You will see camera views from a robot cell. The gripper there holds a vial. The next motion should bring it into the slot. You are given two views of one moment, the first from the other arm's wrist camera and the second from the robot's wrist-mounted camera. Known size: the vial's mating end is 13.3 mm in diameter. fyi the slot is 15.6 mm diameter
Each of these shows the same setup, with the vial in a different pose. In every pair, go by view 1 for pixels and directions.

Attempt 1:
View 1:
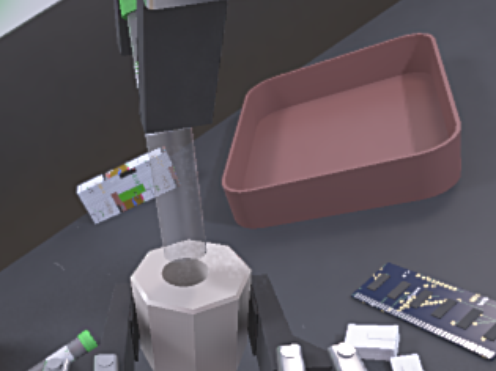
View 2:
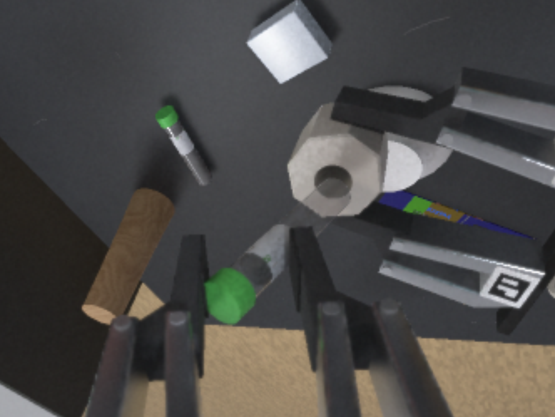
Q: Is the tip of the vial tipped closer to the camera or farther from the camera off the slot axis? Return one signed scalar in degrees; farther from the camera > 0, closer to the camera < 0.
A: -20

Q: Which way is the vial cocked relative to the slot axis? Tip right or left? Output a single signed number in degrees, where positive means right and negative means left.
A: 5

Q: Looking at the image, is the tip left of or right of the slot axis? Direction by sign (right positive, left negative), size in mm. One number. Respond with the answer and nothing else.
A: 0.6
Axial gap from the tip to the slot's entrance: 7.8 mm

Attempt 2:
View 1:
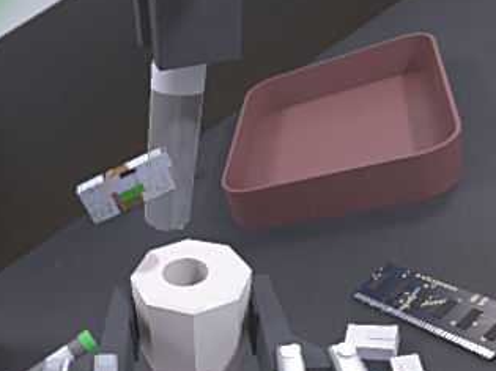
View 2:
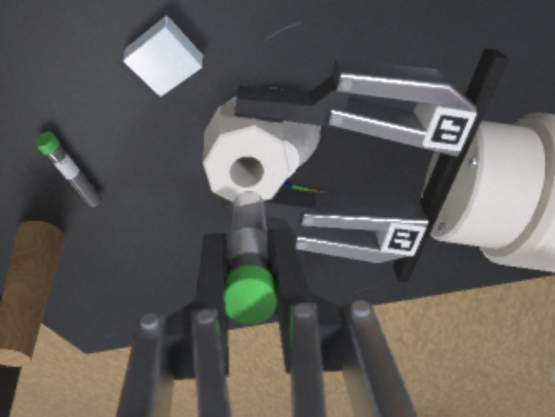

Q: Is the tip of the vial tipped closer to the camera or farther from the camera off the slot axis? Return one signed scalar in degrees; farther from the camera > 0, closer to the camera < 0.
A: -4

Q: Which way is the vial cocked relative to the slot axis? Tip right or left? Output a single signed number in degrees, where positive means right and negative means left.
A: -8

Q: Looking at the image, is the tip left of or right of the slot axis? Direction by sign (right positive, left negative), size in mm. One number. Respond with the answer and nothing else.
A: -4.8
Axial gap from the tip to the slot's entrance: 20.1 mm

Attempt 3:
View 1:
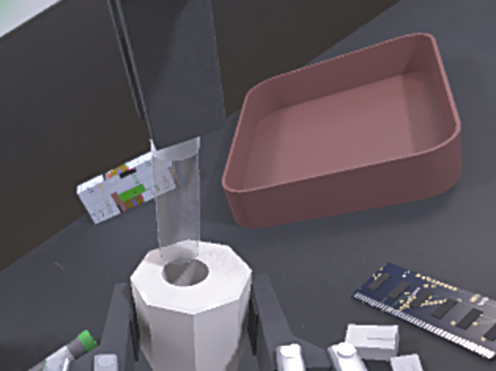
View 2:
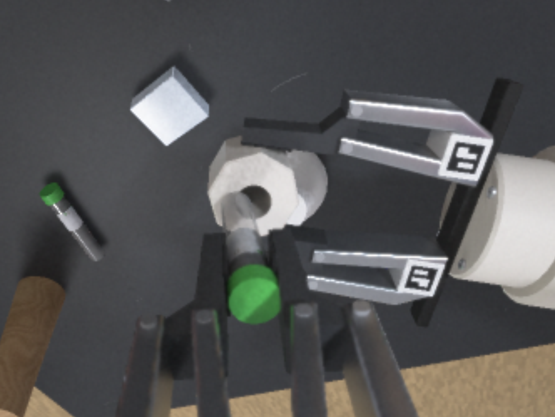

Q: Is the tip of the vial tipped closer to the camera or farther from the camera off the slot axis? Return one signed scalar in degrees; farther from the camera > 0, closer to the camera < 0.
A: 3

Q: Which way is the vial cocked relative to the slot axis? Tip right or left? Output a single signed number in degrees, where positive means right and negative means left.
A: -1

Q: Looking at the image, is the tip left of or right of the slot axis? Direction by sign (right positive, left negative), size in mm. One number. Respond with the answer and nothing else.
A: -1.6
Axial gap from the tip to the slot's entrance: 2.2 mm

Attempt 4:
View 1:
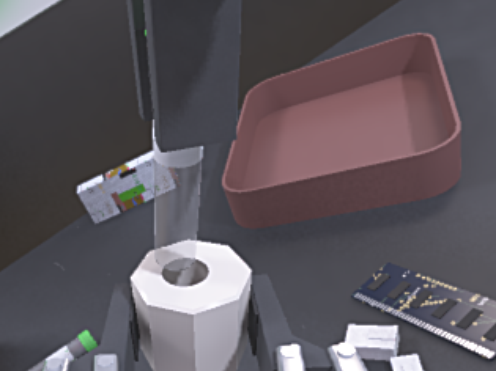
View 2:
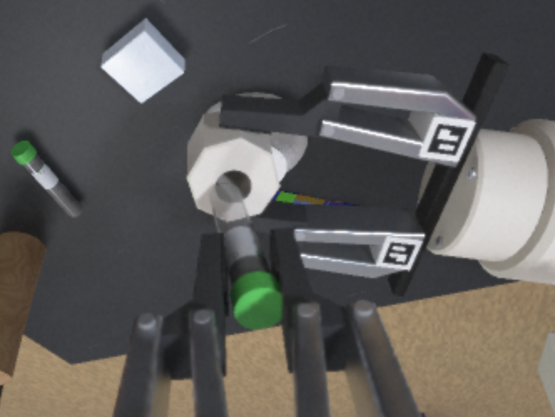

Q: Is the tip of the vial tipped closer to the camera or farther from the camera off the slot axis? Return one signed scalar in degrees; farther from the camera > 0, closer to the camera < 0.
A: 5

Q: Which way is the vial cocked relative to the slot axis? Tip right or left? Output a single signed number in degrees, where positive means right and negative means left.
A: -4

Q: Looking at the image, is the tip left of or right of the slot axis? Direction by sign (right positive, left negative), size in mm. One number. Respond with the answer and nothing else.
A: -3.0
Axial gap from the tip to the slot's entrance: 3.0 mm

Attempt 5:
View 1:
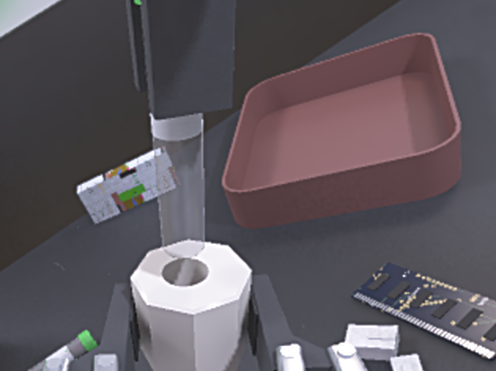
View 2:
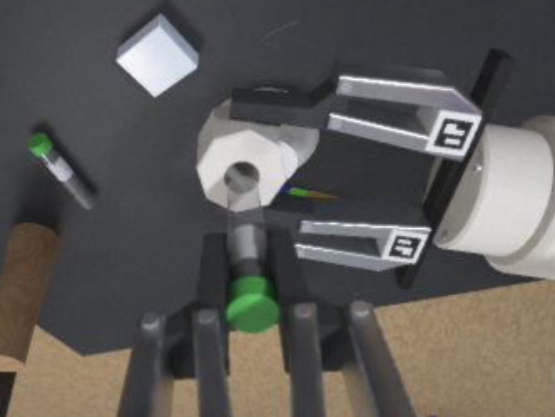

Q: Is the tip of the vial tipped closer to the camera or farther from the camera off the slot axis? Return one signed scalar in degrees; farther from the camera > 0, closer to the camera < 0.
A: 0

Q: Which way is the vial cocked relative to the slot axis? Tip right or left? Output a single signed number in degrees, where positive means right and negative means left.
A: 0

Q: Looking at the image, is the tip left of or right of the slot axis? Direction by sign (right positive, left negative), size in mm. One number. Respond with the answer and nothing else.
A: 0.0
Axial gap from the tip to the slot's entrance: 9.6 mm

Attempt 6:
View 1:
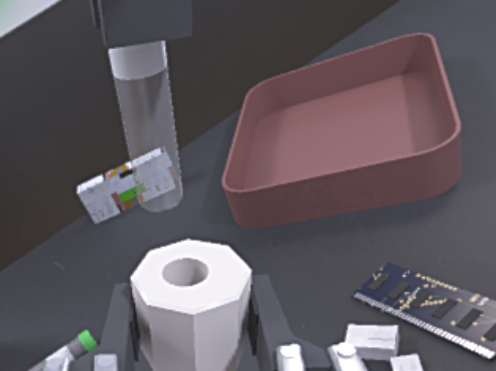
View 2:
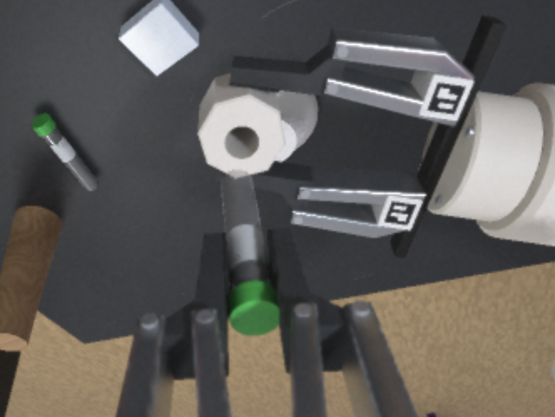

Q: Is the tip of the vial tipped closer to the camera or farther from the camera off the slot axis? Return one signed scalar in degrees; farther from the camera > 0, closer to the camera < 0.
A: 3

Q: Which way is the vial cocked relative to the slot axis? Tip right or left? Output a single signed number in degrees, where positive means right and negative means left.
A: 4

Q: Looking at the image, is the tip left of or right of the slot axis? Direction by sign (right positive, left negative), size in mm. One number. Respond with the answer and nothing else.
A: -5.9
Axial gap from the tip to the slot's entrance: 25.6 mm
